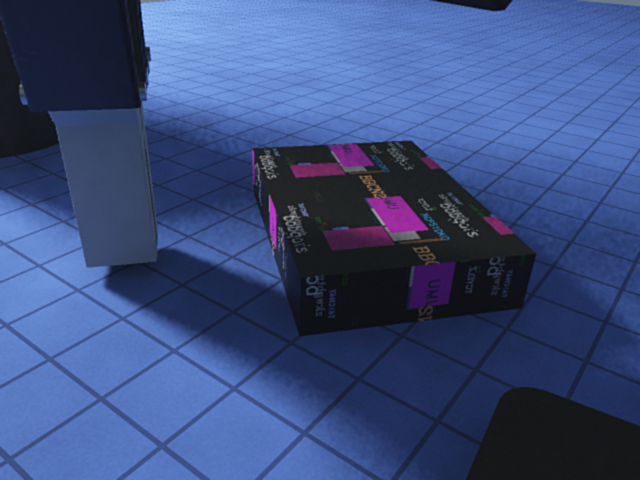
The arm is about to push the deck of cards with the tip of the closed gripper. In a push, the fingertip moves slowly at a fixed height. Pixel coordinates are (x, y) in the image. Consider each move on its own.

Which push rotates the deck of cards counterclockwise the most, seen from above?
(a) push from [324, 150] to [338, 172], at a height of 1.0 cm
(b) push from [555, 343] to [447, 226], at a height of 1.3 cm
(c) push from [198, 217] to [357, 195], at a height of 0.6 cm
(b)

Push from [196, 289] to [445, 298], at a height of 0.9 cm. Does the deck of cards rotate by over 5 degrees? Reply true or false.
true

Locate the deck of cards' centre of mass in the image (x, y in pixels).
[367, 216]
